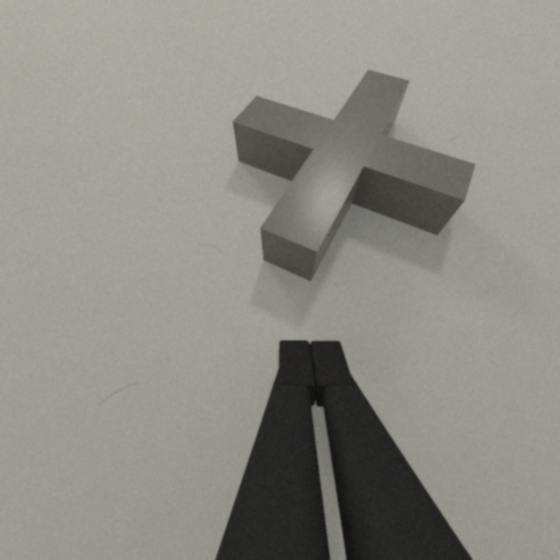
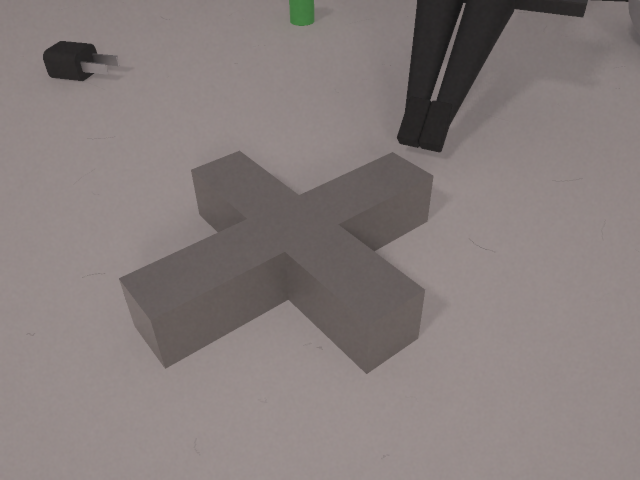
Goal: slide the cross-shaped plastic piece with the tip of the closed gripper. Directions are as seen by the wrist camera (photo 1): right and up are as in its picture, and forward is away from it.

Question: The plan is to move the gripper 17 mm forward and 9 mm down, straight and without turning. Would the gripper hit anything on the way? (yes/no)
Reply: yes

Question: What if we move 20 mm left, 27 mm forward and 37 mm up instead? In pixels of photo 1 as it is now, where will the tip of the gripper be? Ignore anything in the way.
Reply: (258, 252)

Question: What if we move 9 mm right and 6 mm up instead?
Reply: (334, 332)
